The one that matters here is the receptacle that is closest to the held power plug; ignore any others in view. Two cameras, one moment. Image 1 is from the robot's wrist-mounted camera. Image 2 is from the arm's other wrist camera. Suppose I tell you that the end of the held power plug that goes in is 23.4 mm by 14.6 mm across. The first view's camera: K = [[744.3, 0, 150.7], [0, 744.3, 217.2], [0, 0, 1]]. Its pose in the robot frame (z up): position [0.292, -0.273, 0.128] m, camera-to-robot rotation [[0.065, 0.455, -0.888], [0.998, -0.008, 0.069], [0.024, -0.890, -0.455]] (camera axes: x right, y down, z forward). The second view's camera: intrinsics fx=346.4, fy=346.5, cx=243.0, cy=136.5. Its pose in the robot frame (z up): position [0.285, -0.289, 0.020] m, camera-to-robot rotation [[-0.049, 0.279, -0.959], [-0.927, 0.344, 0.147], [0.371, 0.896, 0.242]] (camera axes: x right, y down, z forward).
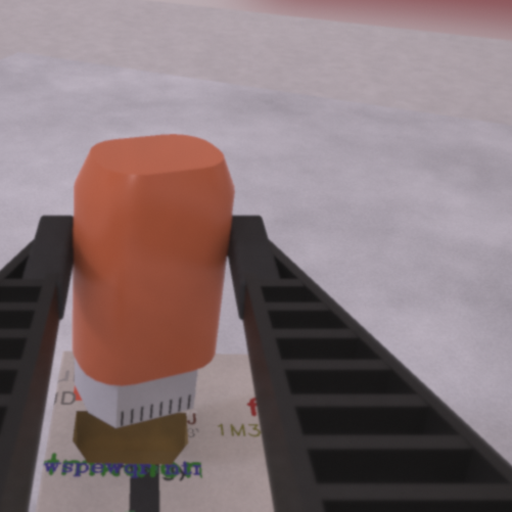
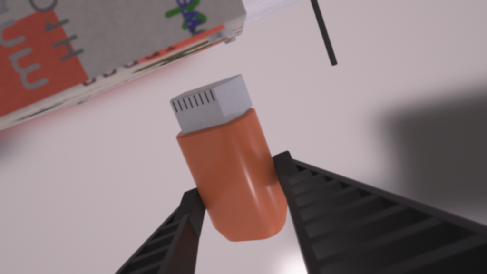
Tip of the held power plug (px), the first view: (141, 395)
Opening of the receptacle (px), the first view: (130, 436)
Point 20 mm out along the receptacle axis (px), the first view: (131, 359)
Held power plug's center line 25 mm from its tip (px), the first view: (148, 290)
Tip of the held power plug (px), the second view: (201, 88)
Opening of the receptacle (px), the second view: (192, 52)
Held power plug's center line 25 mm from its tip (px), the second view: (228, 158)
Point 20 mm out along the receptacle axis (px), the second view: (217, 110)
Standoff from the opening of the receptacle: 11 mm
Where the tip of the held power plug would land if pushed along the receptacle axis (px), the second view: (186, 54)
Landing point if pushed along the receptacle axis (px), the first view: (140, 438)
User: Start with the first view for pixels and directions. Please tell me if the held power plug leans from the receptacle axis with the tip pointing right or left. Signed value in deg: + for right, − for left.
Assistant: -2
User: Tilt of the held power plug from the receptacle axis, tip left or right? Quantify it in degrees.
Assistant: 2 degrees left
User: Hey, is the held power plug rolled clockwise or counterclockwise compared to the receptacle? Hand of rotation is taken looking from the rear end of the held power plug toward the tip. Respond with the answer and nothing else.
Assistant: Counterclockwise
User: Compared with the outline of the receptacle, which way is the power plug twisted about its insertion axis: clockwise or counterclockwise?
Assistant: It's twisted counterclockwise.
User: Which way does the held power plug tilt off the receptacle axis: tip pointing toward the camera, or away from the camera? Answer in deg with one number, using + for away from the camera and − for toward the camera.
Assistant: 0
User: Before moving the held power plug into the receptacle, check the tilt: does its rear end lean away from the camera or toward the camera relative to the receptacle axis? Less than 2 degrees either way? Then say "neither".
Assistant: neither
